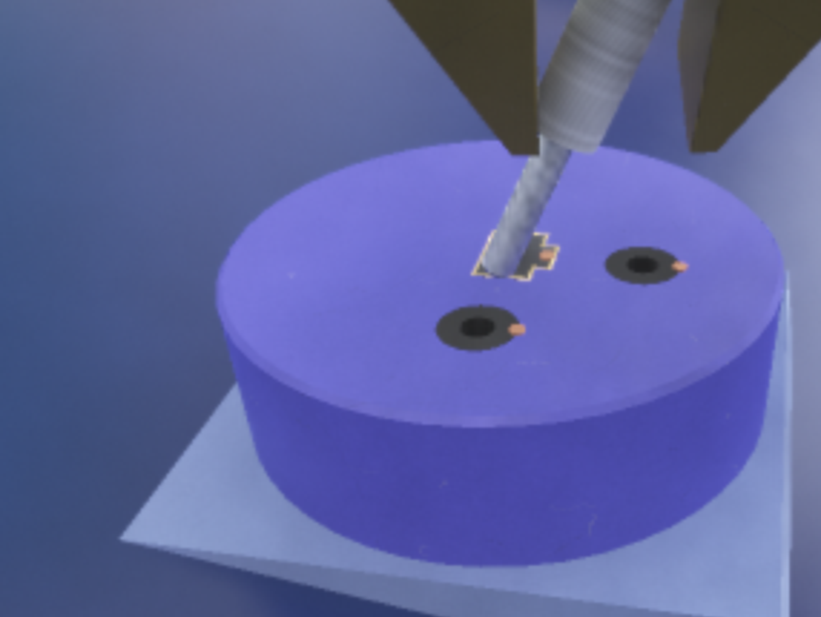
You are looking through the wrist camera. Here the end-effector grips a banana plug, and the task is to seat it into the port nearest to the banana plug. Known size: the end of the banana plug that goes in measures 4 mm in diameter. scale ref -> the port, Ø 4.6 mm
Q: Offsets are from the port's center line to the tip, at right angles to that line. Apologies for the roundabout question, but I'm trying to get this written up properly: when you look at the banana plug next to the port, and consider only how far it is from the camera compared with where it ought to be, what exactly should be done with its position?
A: Move it farther from the camera
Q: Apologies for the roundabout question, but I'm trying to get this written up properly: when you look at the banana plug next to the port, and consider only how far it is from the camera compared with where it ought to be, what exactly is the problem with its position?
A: It's too close to the camera
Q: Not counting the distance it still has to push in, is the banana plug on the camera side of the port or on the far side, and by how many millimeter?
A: On the camera side, 3.0 mm.
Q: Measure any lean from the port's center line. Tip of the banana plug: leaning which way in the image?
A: Left
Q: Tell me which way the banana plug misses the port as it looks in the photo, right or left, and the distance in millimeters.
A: Right, 2.6 millimeters
